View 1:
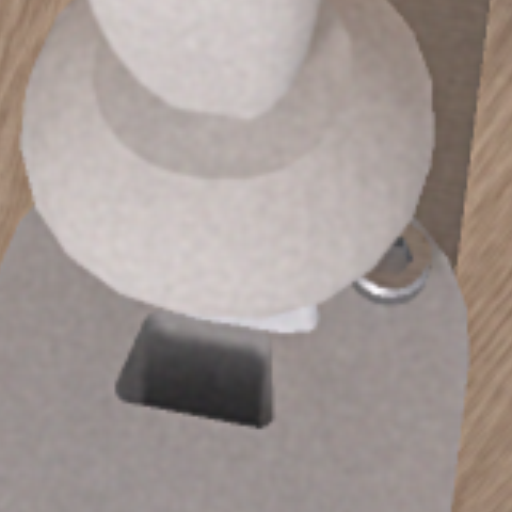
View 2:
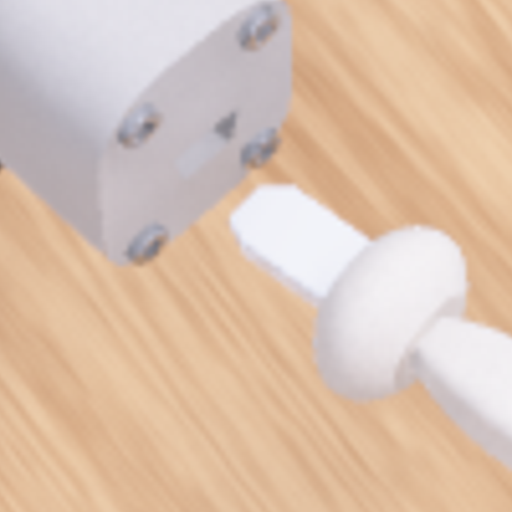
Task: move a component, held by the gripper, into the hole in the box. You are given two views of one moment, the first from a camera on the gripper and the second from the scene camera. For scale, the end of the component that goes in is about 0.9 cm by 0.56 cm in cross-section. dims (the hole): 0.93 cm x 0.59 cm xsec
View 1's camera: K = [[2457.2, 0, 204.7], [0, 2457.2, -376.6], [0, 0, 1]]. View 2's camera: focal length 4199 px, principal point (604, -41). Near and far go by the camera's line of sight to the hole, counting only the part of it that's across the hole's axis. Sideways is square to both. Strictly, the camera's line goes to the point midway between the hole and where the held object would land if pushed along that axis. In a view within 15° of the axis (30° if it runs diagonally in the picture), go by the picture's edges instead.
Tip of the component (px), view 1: (245, 296)
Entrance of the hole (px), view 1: (200, 366)
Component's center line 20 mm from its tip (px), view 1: (227, 121)
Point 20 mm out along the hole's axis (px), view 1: (217, 211)
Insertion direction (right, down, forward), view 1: [-0.04, 0.63, 0.77]
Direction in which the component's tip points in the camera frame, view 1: [0.06, 0.64, 0.77]
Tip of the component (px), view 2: (245, 209)
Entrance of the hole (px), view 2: (206, 147)
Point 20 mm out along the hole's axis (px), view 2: (336, 262)
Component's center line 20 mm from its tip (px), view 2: (389, 312)
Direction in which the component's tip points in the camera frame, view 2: [-0.79, -0.53, 0.30]
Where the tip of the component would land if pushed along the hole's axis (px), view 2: (193, 163)
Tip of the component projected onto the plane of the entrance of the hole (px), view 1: (237, 355)

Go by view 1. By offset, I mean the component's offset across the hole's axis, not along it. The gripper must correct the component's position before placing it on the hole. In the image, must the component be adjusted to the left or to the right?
To the left

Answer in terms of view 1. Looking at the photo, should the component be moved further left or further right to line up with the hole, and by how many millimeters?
Further left, 2.0 mm

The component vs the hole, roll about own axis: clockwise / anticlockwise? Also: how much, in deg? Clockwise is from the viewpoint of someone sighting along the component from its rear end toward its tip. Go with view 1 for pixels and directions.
1.1° clockwise

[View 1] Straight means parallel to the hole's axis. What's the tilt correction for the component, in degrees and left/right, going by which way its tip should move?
5.8° left

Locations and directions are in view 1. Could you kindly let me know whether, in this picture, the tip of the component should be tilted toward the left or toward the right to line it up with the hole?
The tip should be tilted toward the left.

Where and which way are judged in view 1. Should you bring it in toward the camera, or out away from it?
In toward the camera

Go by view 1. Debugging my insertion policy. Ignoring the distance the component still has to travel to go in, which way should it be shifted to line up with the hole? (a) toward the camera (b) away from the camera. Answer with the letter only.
a
